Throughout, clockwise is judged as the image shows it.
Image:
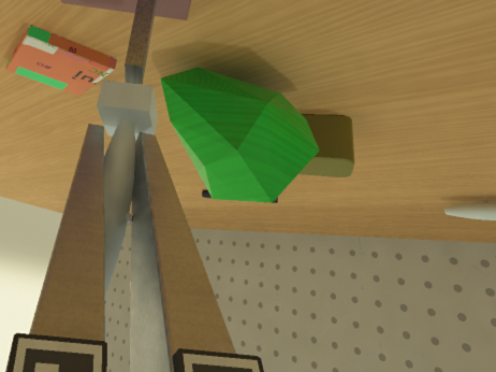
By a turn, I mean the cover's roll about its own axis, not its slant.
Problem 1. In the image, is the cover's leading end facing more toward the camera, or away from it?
away
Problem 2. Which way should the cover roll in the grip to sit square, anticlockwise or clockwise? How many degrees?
21° clockwise
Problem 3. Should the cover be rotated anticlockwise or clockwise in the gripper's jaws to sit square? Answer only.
clockwise
